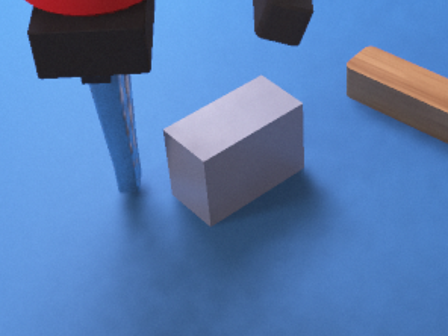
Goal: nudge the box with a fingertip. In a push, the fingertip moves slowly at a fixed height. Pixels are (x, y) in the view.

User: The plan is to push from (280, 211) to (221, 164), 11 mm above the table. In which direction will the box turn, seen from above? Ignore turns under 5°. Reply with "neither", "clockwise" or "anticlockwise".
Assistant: clockwise
